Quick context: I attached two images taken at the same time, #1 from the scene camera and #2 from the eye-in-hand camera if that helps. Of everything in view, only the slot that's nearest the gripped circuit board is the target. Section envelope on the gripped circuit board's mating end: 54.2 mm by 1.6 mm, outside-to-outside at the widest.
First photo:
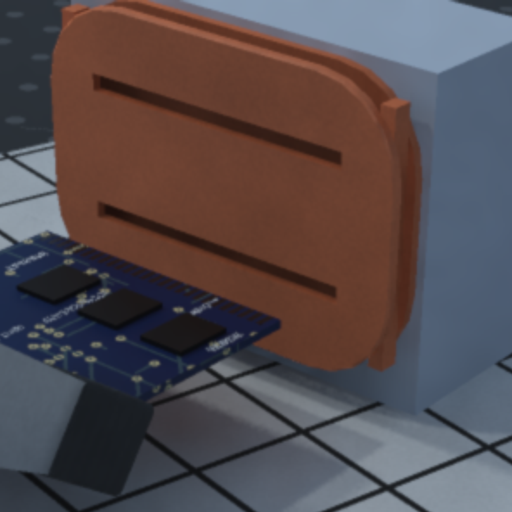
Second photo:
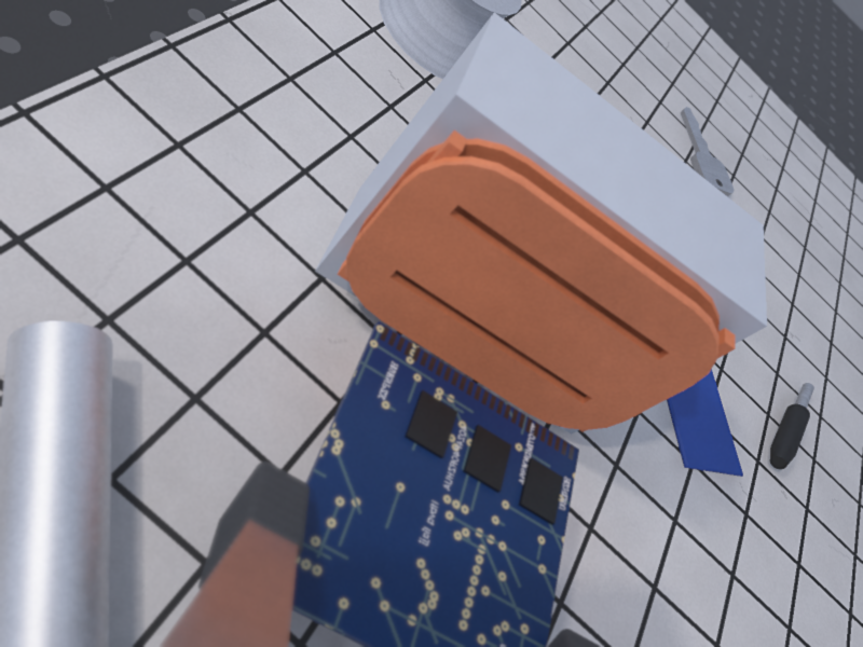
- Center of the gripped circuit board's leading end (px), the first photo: (160, 277)
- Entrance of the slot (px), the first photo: (212, 250)
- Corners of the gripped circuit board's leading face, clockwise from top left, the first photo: (50, 231), (278, 318), (278, 326), (51, 239)
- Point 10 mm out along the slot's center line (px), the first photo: (175, 268)
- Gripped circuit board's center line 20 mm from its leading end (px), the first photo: (79, 315)
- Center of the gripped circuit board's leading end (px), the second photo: (481, 388)
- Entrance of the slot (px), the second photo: (494, 339)
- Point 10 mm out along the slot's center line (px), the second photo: (484, 372)
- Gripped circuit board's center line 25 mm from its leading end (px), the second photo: (452, 487)
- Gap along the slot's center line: 14.2 mm
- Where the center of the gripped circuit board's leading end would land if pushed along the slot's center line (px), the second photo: (494, 340)
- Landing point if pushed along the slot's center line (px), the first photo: (213, 251)

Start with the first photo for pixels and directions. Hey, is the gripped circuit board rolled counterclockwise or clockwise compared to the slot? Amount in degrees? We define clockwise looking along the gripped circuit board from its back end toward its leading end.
0 degrees

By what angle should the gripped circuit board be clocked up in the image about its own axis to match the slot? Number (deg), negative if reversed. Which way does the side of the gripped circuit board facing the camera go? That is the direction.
0

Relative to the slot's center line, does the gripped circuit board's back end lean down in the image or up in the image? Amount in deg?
0 degrees

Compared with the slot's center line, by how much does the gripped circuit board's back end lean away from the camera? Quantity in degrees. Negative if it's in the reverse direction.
0
